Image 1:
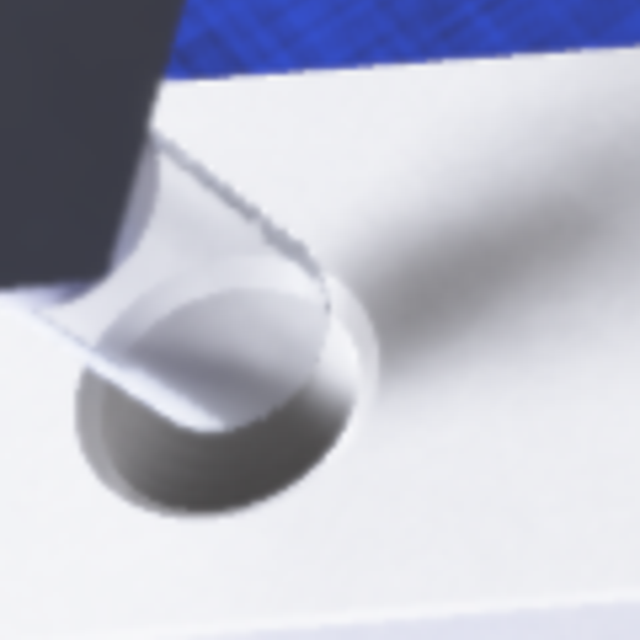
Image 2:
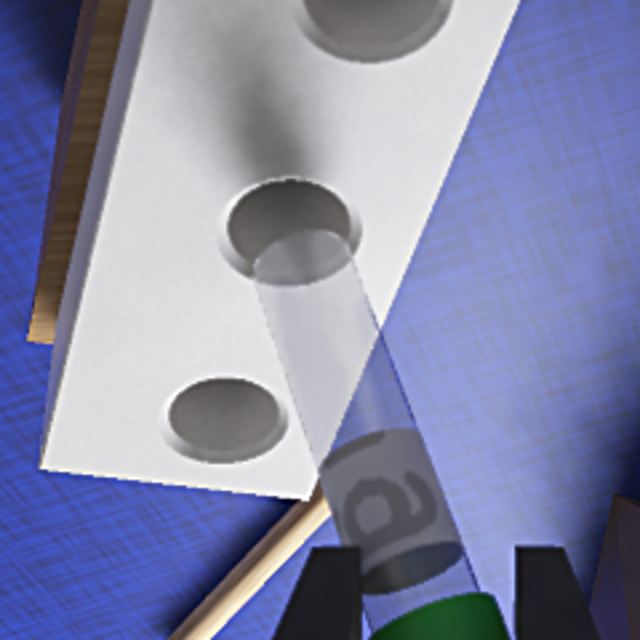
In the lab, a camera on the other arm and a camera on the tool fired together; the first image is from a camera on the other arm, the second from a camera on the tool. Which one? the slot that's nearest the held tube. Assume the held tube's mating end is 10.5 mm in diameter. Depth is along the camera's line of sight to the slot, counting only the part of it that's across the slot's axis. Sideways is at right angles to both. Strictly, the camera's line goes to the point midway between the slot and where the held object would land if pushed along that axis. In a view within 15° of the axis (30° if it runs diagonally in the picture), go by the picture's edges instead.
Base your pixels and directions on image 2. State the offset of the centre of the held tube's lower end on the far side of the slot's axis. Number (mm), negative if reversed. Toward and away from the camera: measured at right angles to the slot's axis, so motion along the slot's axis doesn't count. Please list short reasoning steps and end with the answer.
Image 2: leading end at [298, 257], slot at [289, 234]
Image 1: leading end at [237, 329], slot at [226, 384]
Let g be the gap along the axis, d the offset away from image 2's camera, and s the offset to the right in image 2
s ≈ 0.8 mm
In image 2 it looks 2.5 mm out along the axis: 0.66 g + 0.75 d = 2.5
In image 1 it looks 1.3 mm across the axis (right is positive): -1.0 d - 0.04 s = 1.3
Solving: g = 5.3 mm, d = -1.3 mm
Final answer: -1.3
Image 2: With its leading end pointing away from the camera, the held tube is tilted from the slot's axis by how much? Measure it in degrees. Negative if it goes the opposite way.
-16
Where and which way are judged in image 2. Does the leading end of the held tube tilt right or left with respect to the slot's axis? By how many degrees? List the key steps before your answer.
Leading end at [298, 257]
30 mm back along its center line: [392, 517]
If it were straight, that would be at [311, 486]
The difference has a component of 80.8 px right
At about 11.04 px/mm, that's 80.8 / 11.04 = 7.3 mm
Its tail end leans asin(7.3 / 30) = 14° that way, so its leading end points left
Final answer: Left, 14 degrees
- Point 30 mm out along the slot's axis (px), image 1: [117, 20]
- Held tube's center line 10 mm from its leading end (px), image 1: [162, 276]
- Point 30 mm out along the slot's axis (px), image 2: [300, 451]
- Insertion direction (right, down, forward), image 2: [-0.12, -0.65, 0.75]
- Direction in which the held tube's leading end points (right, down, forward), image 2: [-0.34, -0.79, 0.50]
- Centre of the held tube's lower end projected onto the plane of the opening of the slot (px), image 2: [297, 224]
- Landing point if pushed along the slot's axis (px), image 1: [255, 388]
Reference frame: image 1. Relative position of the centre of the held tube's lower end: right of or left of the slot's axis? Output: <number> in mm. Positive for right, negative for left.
1.3
